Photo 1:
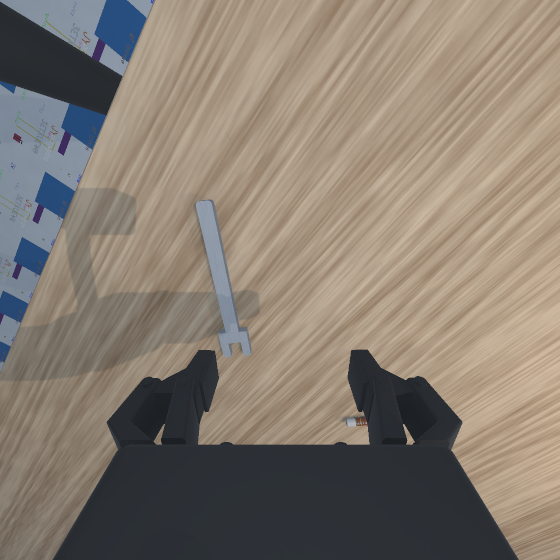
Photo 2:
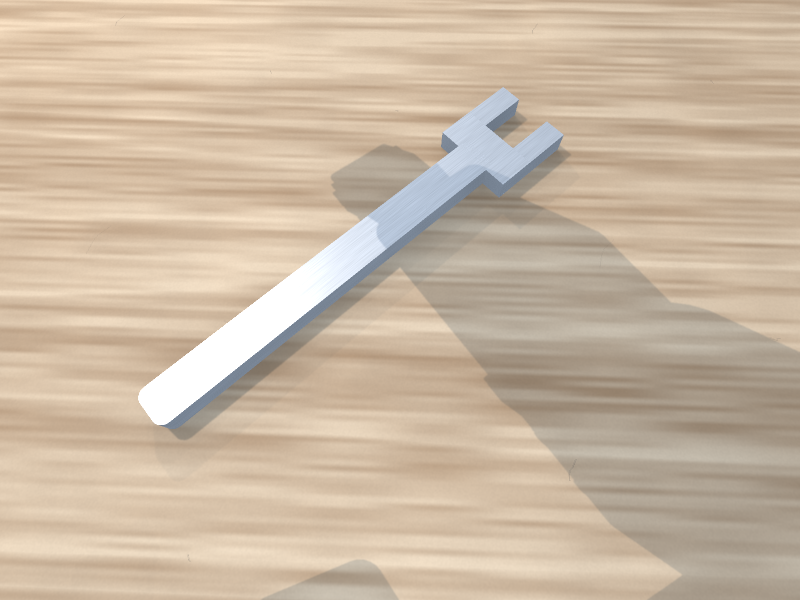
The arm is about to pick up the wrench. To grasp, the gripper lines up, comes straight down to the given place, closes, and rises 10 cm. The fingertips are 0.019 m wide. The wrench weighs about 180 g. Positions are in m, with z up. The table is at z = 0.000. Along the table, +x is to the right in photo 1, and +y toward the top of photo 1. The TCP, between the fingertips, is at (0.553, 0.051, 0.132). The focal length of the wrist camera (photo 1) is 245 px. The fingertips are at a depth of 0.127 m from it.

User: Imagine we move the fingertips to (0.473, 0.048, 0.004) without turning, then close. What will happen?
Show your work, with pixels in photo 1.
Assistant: Open fingertips: (168, 275) and (236, 275)
Their height above the table: 0.004 m
Way in: clear.
The fingers overlap it by 0.004 m from their tips.
Width at the pads: 0.018 m
Once gripped, the pads press on it head-on.
Weight: about 180 g
Center of mass: (224, 294), 0.021 m horizontally from the middle of where it's gripped
The pads can hold that.
Answer: It's held firmly, and lifts cleanly.
